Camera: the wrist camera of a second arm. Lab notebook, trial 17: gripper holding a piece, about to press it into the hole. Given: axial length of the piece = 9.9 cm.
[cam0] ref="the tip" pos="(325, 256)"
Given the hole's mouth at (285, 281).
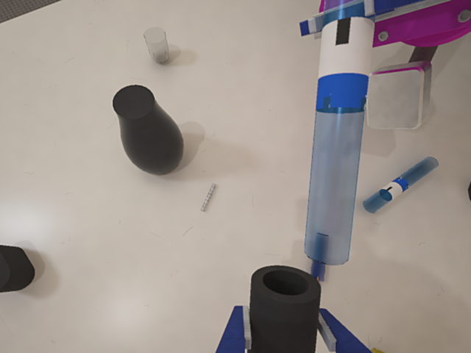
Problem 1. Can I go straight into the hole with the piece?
No. Shift the piece 13.4 mm left and 6.7 mm away from the camera. Then slide it straight in.
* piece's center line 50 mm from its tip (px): (339, 108)
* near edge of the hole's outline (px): (282, 294)
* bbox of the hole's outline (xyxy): [262, 270, 308, 295]
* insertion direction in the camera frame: [-0.05, 0.99, 0.13]
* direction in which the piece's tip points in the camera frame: [-0.05, 0.99, 0.13]
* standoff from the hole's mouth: 16.0 mm
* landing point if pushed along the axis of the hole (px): (321, 298)
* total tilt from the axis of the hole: 0 degrees
